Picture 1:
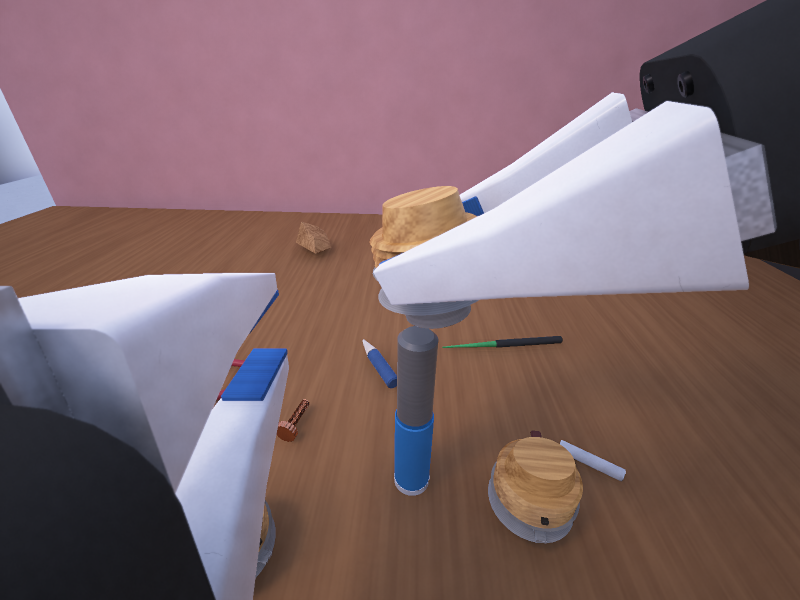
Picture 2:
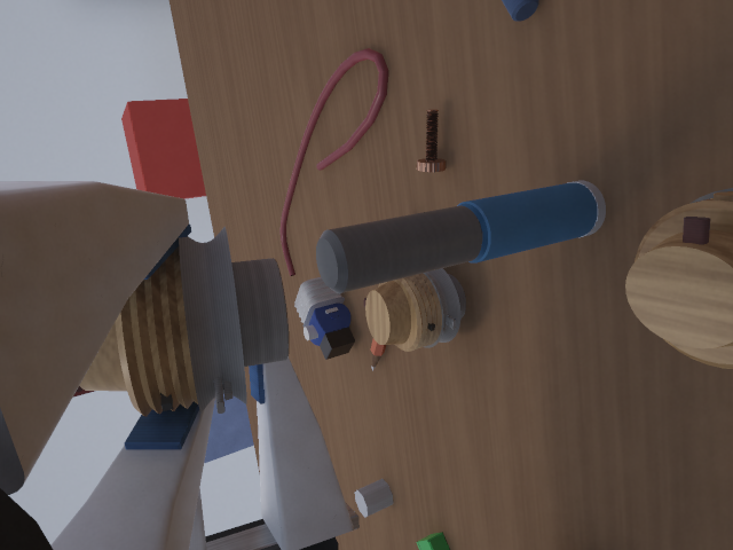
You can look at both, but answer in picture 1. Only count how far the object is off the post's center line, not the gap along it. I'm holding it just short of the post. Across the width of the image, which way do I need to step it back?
To the left.

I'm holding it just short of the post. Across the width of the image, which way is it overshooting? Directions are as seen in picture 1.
To the right.

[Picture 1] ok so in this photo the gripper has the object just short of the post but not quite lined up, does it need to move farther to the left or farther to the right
farther to the left

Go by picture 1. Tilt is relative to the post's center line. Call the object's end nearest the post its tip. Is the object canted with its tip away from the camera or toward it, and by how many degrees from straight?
Tip toward the camera, 3°

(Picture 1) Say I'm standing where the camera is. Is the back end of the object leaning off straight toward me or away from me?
Away

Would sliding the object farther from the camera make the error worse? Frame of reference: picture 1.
No

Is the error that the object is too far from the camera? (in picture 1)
No

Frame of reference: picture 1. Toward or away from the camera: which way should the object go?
Away from the camera

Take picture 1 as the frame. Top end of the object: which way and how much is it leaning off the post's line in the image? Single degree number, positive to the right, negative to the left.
-11°

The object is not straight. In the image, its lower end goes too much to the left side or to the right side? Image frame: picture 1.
right
